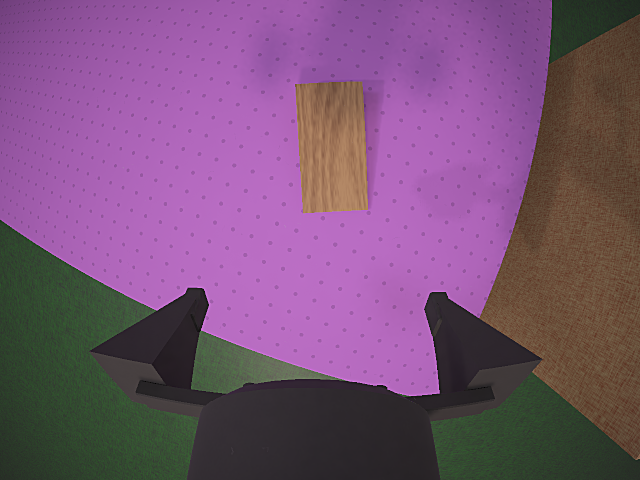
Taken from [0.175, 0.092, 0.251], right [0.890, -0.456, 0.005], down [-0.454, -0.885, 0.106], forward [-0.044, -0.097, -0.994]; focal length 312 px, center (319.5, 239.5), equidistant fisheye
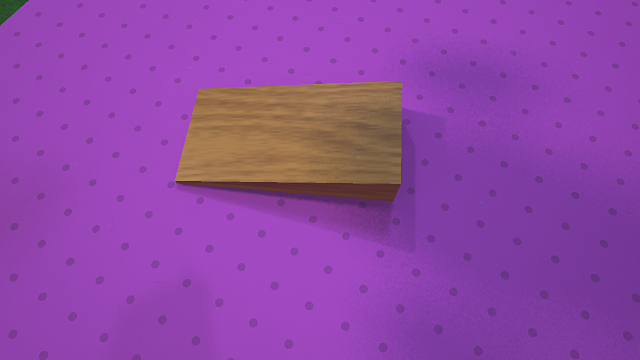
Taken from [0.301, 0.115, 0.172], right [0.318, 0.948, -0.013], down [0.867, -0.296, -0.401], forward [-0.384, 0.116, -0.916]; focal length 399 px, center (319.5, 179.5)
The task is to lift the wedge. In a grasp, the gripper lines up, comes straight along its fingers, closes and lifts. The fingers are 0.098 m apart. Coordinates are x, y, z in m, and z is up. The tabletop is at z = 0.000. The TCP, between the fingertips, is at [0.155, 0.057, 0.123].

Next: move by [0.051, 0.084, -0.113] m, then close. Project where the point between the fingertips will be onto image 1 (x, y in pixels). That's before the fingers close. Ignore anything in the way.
[327, 133]

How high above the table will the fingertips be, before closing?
0.010 m

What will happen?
It's held firmly, and lifts cleanly.

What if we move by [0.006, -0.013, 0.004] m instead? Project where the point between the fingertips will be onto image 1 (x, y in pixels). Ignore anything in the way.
[344, 324]

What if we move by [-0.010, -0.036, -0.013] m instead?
[332, 362]
